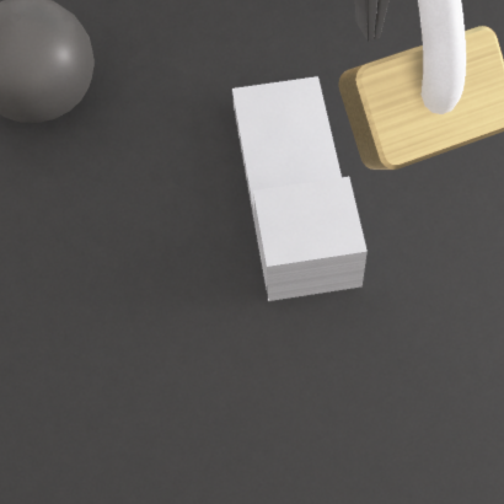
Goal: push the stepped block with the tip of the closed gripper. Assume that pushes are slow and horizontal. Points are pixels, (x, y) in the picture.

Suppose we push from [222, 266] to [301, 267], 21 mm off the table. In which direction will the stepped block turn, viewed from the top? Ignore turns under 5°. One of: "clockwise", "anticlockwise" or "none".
anticlockwise
